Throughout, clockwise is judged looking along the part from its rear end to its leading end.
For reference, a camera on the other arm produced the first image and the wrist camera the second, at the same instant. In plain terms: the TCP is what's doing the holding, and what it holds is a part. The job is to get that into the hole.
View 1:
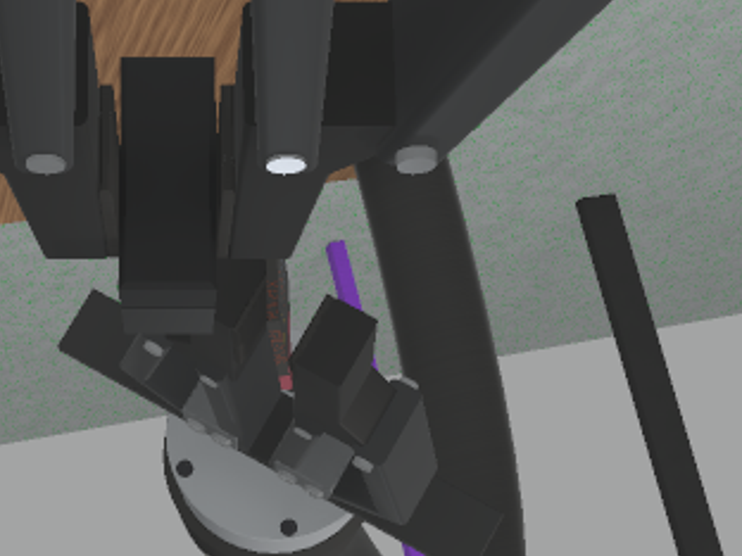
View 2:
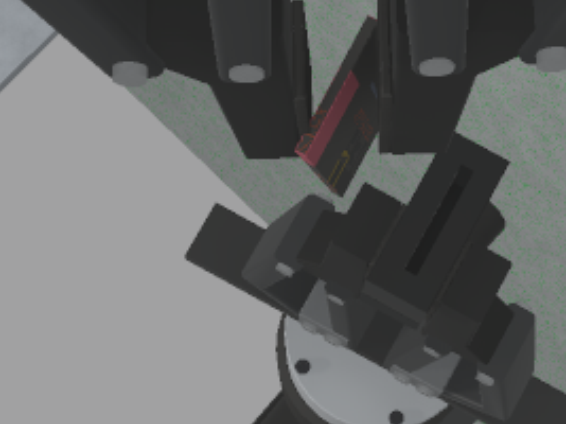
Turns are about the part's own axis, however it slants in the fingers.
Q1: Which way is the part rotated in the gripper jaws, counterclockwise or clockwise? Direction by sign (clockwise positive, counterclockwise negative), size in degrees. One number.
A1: 31
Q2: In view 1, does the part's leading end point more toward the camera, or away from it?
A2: Toward
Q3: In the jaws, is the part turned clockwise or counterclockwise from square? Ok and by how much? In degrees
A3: 31 degrees clockwise
